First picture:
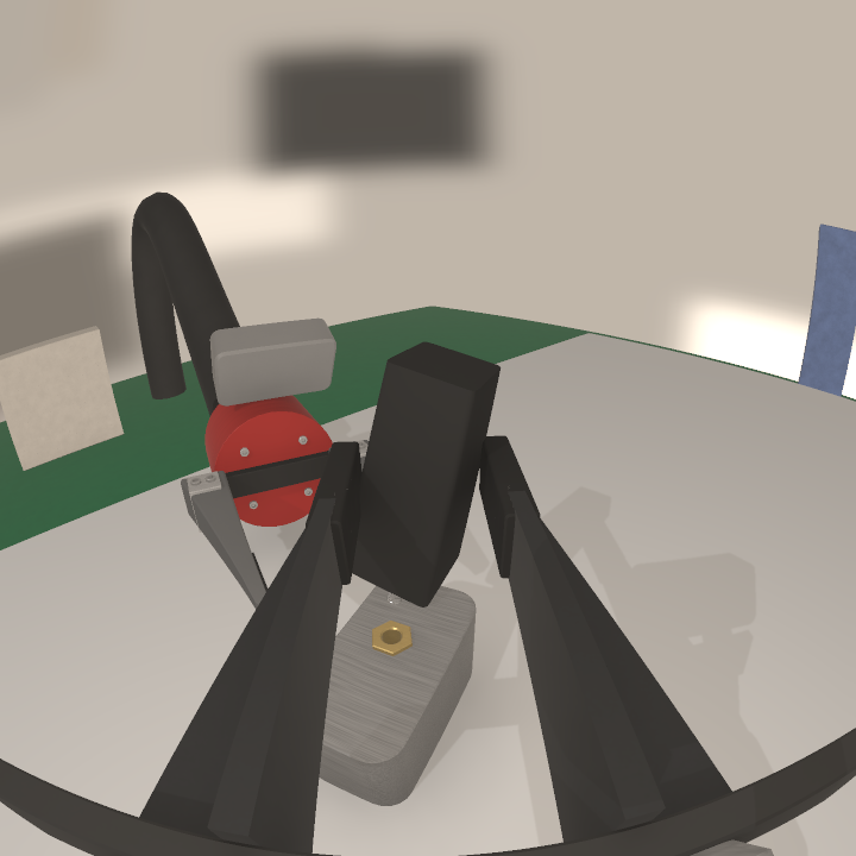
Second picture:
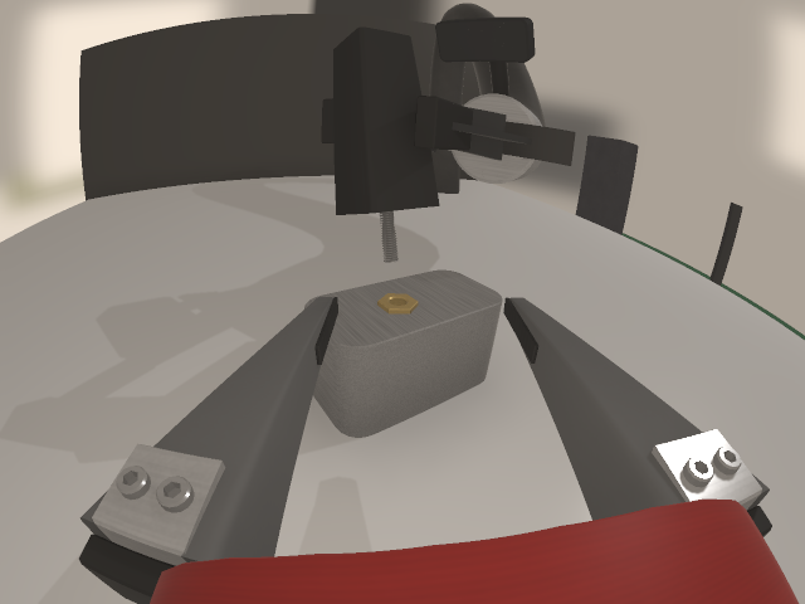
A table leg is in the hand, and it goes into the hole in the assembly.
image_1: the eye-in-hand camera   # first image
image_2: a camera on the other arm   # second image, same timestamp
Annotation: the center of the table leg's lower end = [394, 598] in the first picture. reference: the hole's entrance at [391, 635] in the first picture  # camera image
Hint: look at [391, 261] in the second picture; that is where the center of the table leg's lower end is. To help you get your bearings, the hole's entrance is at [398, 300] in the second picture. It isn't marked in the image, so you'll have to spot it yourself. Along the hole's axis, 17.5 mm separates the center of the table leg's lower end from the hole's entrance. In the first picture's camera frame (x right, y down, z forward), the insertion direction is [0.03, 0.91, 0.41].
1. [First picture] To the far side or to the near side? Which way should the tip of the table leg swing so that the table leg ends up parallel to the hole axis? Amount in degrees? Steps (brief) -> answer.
If it were straight, the table leg would be seen about 45° from end-on
It's seen about 40° from end-on
Its upper end leans 45 - 40 = 5° to the near side, so its tip points to the far side
=> Near side, 5°
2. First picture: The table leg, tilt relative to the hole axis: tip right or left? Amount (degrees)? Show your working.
Tip at [394, 598]
50 mm back along its center line: [419, 488]
If it were straight, that would be at [383, 478]
The difference has a component of 34.2 px right
At about 3.42 px/mm, that's 34.2 / 3.42 = 10.0 mm
Its upper end leans asin(10.0 / 50) = 12° that way, so its tip points left
=> Left, 12°
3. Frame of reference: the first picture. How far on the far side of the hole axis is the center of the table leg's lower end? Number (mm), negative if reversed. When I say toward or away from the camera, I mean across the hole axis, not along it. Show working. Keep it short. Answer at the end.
The first picture: tip at [394, 598], hole at [391, 635]
The second picture: tip at [391, 261], hole at [398, 300]
Let g be the gap along the axis, d the offset away from the first picture's camera, and s the offset to the right in the first picture
s ≈ 2.8 mm
In the first picture it looks 13.3 mm out along the axis: 0.64 g + 0.76 d - 0.01 s = 13.3
In the second picture it looks 15.0 mm out along the axis: 0.9 g - 0.41 d + 0.16 s = 15.0
Solving: g = 17.5 mm, d = 2.8 mm
=> 2.8
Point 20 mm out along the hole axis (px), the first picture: [387, 599]
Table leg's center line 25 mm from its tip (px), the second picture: [385, 197]
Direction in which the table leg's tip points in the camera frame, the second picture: [0.09, 0.95, 0.28]
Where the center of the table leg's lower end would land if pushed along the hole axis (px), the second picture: [389, 301]
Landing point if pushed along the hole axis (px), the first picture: [398, 629]
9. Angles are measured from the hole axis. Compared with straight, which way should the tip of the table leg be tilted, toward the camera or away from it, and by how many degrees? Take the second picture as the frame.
Away from the camera, 10°
